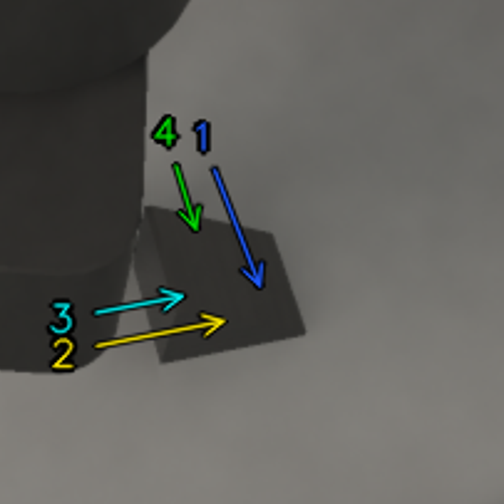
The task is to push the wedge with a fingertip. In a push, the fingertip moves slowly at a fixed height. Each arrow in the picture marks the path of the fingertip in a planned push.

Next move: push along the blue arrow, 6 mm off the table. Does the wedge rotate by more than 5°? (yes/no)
yes
